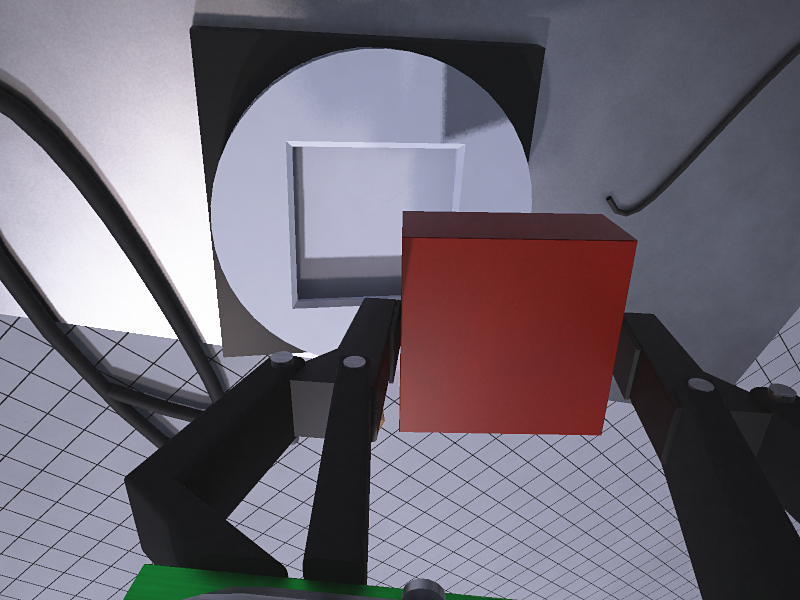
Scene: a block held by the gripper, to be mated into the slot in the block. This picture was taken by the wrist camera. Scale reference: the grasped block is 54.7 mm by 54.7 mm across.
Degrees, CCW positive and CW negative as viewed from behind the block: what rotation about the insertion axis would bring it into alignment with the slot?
-2°
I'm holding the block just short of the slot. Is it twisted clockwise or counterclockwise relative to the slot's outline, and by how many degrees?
Counterclockwise, 2 degrees.
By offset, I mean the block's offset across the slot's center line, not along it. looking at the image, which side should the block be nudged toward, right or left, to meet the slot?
left
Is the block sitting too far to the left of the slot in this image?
No
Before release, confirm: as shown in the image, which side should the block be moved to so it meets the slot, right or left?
Left
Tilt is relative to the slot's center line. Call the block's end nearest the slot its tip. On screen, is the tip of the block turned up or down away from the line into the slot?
down
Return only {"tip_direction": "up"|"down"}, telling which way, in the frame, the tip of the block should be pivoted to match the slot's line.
{"tip_direction": "up"}
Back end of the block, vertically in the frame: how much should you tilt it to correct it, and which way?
4°, down
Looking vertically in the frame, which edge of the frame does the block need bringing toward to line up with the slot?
The top edge
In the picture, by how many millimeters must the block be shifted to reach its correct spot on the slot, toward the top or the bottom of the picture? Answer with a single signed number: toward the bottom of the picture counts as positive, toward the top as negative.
-8.8 mm
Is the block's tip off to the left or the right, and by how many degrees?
The right, 12°
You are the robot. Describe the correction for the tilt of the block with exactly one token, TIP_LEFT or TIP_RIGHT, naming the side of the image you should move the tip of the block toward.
TIP_LEFT
